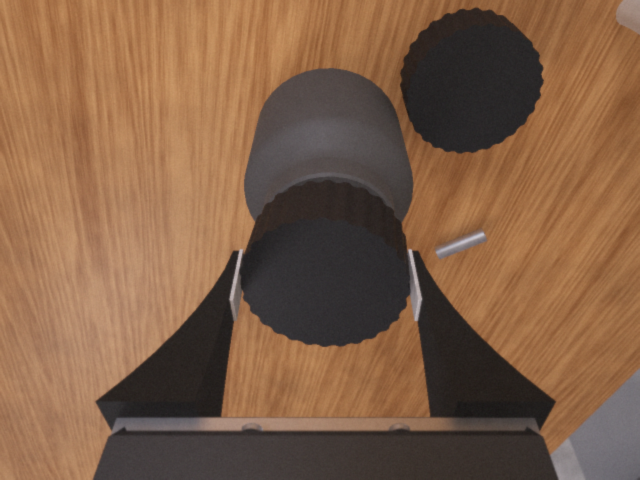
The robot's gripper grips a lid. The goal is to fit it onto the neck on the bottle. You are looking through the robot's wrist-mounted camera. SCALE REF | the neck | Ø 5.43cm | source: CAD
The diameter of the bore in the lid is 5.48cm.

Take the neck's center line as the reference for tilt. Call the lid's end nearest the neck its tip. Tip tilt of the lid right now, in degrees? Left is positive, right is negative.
-4°

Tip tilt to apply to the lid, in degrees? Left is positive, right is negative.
+4°

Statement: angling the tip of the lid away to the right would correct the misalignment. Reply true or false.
false

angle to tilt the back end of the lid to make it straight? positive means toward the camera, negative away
-4°

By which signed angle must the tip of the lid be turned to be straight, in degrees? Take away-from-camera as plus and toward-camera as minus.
-4°

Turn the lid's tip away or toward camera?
toward
